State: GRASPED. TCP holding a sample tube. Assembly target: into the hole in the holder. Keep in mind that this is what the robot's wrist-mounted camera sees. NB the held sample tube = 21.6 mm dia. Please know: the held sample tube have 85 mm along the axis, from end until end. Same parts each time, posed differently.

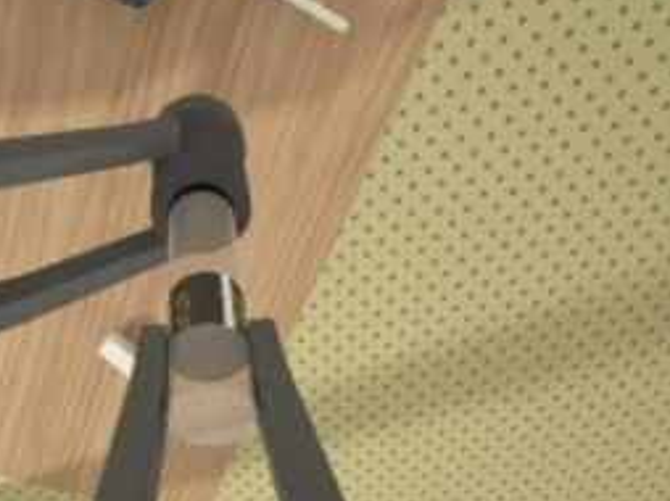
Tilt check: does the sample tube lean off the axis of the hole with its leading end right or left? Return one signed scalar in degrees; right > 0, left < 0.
0
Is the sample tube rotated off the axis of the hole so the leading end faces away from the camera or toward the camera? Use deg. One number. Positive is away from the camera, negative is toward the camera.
0
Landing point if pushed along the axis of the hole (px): [200, 212]
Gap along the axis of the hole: 4.3 mm

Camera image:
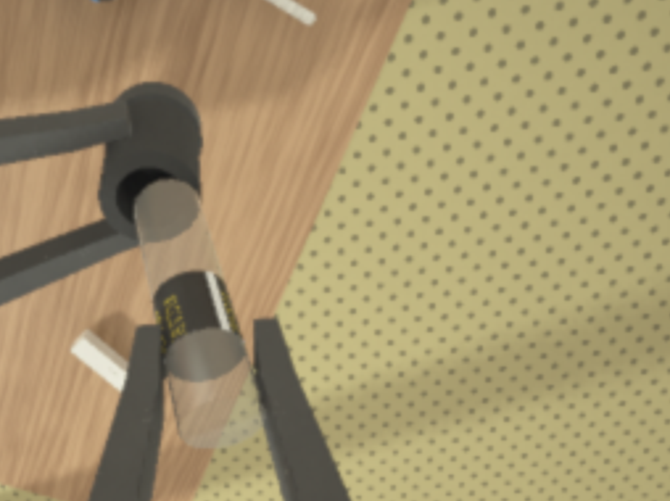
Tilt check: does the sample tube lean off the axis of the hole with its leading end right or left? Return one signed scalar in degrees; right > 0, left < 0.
-10
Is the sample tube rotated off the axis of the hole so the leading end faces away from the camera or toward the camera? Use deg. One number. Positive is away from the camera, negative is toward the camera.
-6
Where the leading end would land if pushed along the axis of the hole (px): [166, 198]
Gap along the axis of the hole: 5.0 mm

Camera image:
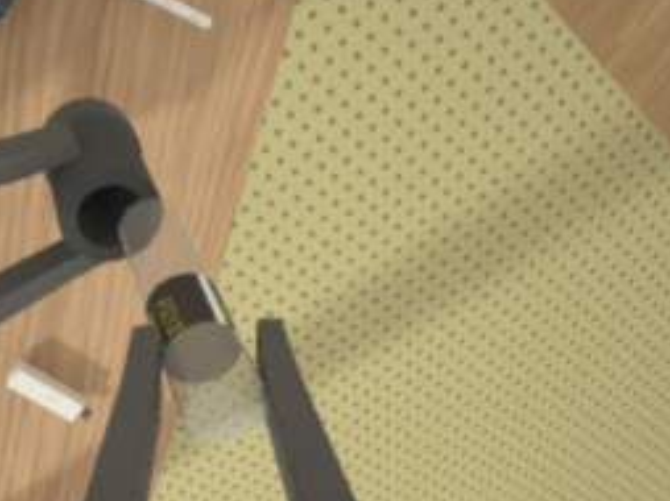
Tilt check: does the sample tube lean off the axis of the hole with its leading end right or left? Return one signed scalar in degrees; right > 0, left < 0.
0
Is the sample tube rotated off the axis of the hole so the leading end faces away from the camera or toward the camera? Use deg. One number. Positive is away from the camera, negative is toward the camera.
0
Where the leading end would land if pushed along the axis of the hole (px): [150, 226]
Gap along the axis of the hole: 0.2 mm

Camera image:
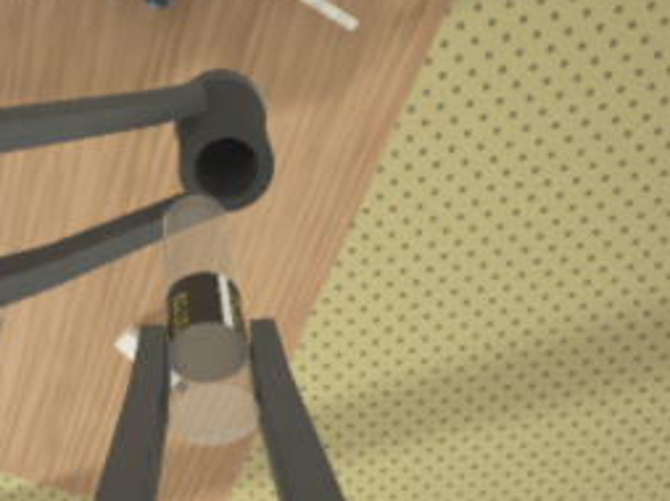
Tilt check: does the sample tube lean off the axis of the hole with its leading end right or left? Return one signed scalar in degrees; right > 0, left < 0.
-2
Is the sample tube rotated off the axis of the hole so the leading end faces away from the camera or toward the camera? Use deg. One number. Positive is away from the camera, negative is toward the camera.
-3
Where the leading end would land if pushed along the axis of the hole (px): [193, 190]
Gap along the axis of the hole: 23.2 mm

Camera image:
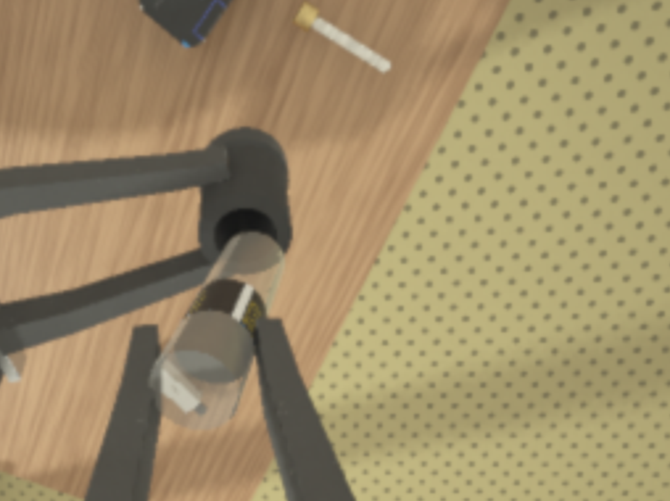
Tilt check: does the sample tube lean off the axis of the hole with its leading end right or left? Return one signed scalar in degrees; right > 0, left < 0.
+10
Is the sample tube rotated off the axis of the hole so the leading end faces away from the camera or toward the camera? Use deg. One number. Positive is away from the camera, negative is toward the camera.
+14
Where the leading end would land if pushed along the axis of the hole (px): [252, 238]
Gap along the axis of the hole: 15.0 mm

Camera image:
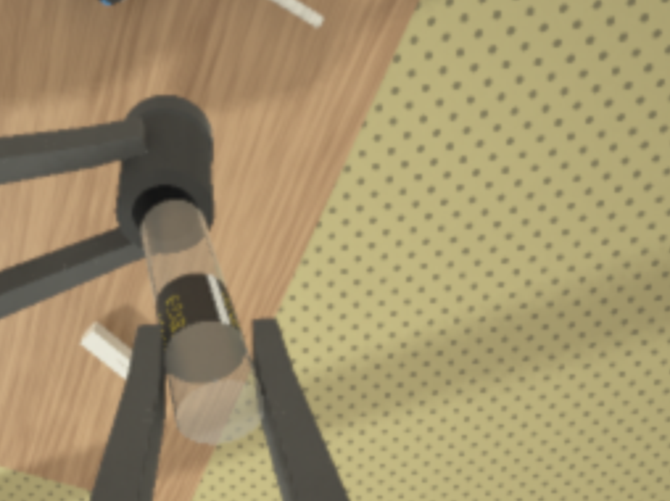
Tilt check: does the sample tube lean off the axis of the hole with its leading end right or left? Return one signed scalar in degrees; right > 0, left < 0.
-8
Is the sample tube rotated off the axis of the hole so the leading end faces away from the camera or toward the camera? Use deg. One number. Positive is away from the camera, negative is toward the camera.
+5
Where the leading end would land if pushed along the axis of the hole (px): [173, 213]
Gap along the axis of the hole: 8.4 mm

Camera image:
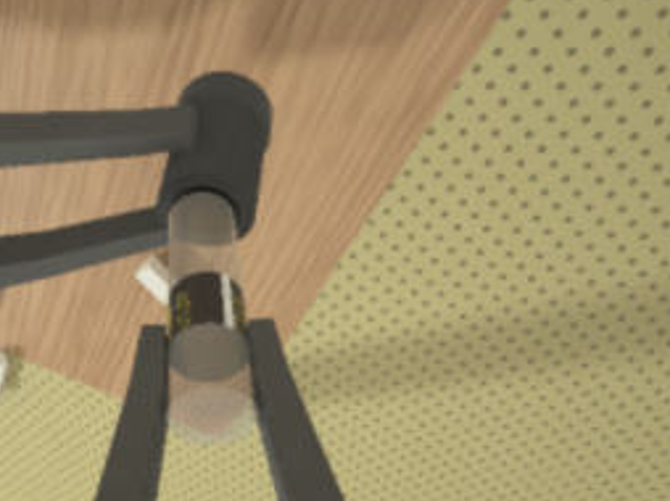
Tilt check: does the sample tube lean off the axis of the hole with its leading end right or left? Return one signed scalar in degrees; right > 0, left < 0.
-8
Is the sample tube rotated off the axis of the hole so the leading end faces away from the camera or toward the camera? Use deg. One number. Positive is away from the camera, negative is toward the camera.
+14
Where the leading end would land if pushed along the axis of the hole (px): [203, 207]
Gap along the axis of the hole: 5.6 mm

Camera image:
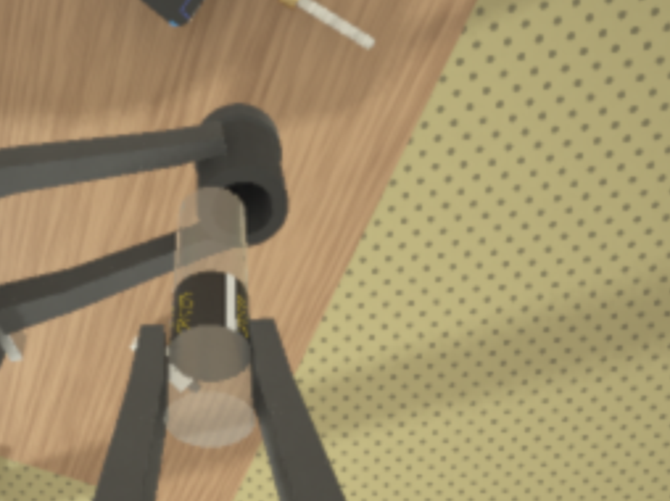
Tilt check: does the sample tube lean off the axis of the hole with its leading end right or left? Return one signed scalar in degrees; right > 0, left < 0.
+2
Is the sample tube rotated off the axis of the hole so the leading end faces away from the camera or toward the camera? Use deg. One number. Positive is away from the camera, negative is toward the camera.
-3
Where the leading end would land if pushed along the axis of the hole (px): [210, 178]
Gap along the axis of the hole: 24.4 mm
